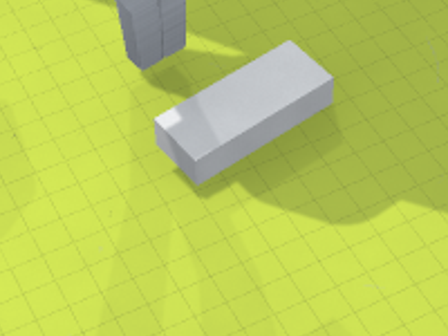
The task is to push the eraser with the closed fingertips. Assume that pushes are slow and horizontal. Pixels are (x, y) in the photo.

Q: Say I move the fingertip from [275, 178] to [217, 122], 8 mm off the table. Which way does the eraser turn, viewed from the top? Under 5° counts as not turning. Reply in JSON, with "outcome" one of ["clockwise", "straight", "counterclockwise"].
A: {"outcome": "clockwise"}
